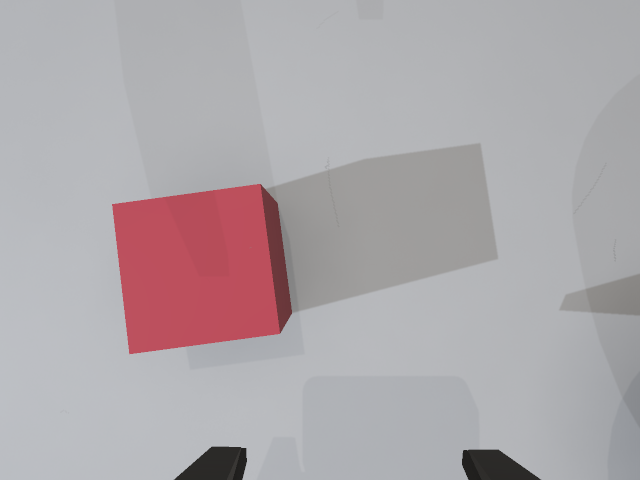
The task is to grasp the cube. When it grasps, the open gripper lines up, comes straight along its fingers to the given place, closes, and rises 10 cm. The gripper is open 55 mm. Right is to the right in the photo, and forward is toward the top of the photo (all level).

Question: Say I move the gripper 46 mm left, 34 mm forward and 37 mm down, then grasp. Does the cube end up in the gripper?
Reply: Yes

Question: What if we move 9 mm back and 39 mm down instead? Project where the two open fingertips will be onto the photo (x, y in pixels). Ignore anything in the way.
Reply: [267, 427] and [425, 428]
